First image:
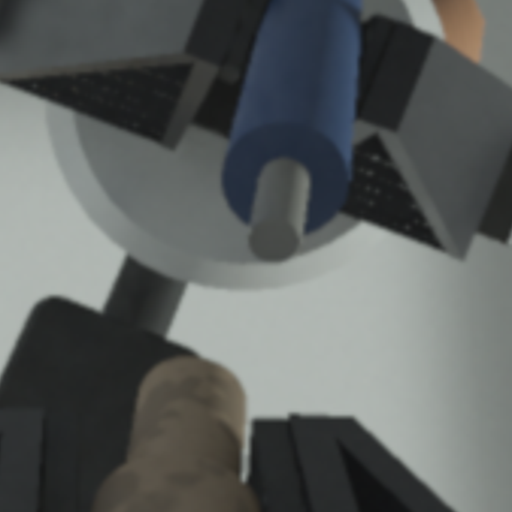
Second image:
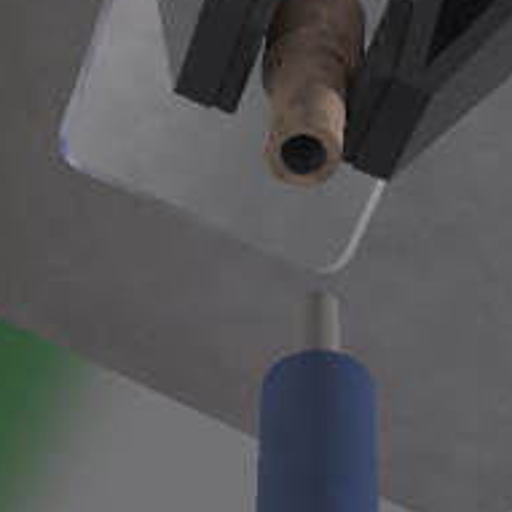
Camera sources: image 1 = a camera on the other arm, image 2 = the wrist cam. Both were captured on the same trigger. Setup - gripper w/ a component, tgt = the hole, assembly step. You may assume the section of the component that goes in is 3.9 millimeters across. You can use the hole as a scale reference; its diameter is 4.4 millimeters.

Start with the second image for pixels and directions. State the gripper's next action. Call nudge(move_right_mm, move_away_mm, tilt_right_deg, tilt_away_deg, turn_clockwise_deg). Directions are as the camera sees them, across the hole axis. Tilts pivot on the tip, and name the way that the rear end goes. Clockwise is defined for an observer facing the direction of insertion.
nudge(-2.8, -7.5, -3, 0, 0)
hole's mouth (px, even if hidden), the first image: (192, 402)
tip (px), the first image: (273, 241)
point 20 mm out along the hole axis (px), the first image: (209, 267)
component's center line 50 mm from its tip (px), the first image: (309, 36)
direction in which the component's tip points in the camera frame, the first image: [-0.20, 0.43, -0.88]
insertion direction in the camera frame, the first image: [-0.15, 0.45, -0.88]
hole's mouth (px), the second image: (302, 155)
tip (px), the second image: (317, 306)
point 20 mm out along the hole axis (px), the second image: (287, 293)
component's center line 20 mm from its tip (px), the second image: (317, 464)
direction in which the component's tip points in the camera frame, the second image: [0.06, -0.79, 0.62]
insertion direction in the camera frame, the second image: [0.12, -0.78, 0.61]
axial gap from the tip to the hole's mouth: 13 mm
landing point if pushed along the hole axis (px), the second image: (324, 221)
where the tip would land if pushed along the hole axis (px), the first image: (270, 326)
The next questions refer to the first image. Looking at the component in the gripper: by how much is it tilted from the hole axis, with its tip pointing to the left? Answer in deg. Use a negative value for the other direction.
3
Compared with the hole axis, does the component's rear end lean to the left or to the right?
right
